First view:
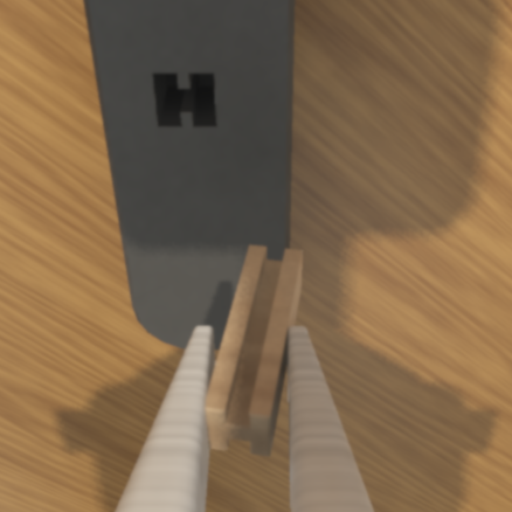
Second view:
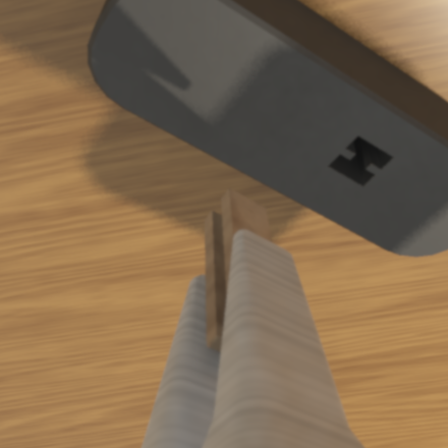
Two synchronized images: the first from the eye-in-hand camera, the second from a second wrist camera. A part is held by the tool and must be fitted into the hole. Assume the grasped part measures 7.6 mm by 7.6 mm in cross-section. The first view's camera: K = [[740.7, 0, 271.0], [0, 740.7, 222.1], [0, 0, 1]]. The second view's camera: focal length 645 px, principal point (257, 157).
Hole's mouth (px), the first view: (185, 101)
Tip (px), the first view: (276, 266)
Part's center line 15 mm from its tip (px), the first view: (258, 343)
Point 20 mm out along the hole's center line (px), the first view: (170, 179)
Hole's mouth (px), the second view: (360, 162)
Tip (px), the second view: (235, 213)
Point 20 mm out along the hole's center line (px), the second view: (376, 238)
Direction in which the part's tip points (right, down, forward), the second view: [-0.08, -0.50, 0.86]
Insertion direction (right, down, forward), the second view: [0.00, -0.61, 0.79]
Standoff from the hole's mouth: 14.3 mm
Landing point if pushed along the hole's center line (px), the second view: (237, 161)
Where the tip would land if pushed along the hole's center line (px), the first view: (275, 207)

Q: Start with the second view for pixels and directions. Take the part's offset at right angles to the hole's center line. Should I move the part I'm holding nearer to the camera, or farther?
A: I should move it farther.

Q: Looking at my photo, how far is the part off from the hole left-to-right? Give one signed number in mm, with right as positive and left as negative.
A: -22.9 mm

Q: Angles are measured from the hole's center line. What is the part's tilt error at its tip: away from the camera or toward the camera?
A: The tip is off by 7° away from the camera.

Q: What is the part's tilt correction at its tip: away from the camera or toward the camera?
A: The tip needs 7° toward the camera.

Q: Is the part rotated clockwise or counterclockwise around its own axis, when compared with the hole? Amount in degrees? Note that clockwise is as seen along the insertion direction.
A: 0°

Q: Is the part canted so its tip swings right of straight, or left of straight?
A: Left

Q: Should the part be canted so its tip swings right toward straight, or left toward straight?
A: Right
